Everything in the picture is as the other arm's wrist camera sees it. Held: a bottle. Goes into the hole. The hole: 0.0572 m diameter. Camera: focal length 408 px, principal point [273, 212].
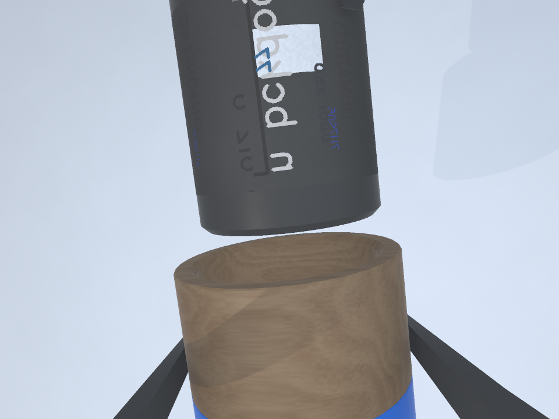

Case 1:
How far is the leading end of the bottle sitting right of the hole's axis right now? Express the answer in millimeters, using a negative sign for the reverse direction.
2.7

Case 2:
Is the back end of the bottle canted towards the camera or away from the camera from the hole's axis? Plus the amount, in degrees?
0°

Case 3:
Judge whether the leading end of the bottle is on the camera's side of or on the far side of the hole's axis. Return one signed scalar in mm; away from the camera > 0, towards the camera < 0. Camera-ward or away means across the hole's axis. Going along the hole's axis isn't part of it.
-3.8

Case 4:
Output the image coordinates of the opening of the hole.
[286, 253]

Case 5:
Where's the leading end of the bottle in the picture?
[290, 219]

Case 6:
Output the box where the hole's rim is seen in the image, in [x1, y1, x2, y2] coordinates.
[196, 235, 376, 280]

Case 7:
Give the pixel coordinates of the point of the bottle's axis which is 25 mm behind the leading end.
[281, 137]

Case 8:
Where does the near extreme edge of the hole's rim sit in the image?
[287, 278]

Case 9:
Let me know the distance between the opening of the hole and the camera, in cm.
13.2 cm

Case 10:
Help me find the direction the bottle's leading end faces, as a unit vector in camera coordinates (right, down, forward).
[0.12, 0.99, 0.11]

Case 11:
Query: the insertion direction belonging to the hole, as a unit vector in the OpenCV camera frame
[0.12, 0.99, 0.11]

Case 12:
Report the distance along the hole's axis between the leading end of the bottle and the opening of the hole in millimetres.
11.4 mm

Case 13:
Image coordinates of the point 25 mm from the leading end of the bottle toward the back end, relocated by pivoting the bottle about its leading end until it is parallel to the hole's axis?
[281, 137]

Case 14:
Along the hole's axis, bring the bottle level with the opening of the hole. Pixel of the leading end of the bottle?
[294, 255]

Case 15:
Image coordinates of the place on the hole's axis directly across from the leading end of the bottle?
[281, 218]
